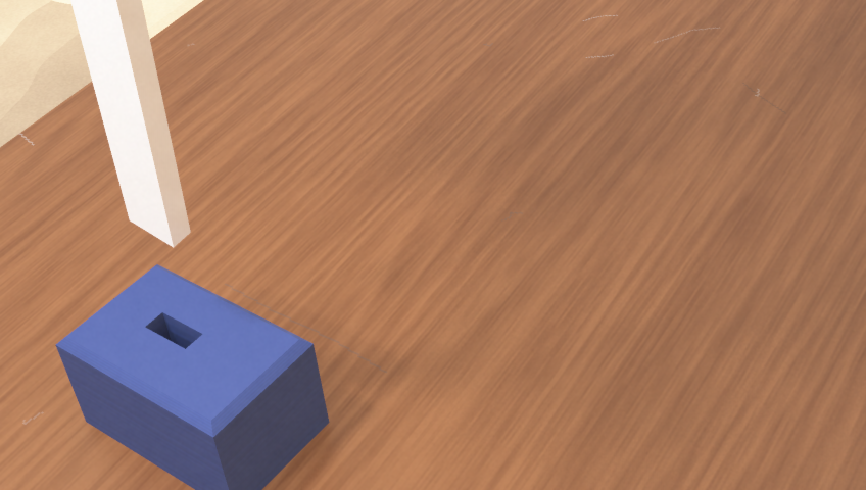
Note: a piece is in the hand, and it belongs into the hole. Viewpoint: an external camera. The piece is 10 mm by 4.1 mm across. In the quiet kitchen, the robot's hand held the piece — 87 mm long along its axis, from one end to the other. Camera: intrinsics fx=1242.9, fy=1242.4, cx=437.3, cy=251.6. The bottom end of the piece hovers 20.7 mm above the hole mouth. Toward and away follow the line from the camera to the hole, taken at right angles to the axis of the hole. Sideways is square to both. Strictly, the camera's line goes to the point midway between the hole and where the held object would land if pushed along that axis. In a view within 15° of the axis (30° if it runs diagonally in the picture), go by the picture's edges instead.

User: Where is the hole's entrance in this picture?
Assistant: (173, 330)
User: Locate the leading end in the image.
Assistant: (160, 229)
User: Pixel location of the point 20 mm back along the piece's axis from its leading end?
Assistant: (140, 144)
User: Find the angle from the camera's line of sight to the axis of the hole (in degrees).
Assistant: 48°
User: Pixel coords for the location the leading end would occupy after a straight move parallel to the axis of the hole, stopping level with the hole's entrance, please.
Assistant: (186, 316)
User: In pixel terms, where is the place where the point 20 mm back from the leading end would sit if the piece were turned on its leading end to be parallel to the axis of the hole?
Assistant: (132, 132)
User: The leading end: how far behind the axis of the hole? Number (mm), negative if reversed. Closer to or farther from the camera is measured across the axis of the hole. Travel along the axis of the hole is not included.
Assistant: 2.5
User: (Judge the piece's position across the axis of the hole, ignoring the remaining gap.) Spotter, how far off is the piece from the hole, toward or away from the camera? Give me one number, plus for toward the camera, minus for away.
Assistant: -2.5 mm
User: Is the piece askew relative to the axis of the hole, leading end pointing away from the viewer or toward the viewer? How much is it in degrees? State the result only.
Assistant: Away, 10°
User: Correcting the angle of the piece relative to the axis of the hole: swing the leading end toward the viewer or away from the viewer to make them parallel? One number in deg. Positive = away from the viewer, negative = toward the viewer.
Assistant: -10
